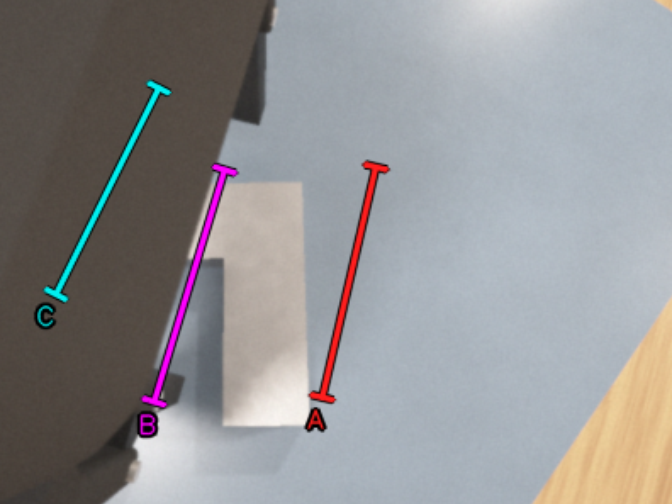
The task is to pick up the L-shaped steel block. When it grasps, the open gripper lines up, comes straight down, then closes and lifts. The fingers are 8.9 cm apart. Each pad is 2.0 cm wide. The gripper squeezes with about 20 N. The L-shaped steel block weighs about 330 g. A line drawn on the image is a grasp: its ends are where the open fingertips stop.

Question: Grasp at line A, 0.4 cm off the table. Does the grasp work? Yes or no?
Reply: No
